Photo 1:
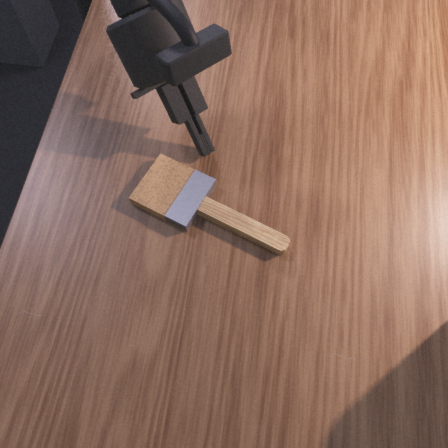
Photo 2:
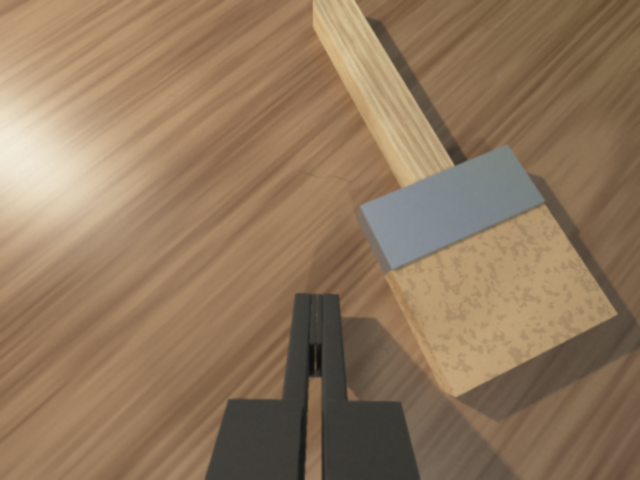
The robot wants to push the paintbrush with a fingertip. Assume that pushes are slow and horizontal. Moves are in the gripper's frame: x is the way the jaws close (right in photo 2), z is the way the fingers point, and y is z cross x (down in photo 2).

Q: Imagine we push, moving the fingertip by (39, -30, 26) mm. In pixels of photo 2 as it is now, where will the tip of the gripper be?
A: (417, 207)

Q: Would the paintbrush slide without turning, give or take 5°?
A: Yes.
